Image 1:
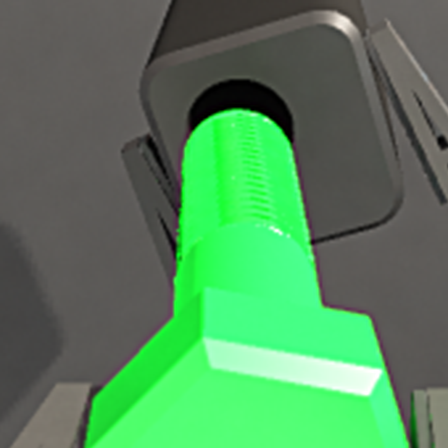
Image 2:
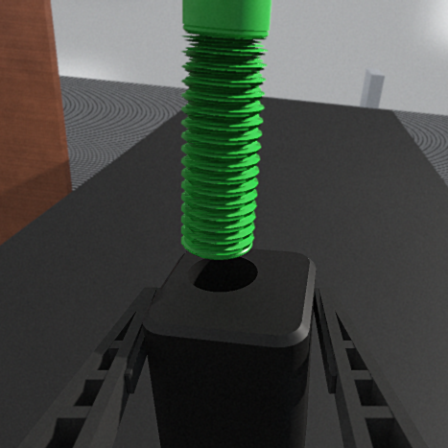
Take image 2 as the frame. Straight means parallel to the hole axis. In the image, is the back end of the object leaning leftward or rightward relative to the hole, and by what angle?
Rightward, 5°

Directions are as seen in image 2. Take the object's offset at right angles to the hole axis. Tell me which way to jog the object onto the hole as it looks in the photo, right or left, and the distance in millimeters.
Right, 1.1 millimeters

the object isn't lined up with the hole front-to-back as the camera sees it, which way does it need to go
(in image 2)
back, away from the camera

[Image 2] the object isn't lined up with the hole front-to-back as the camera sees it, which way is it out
forward, toward the camera
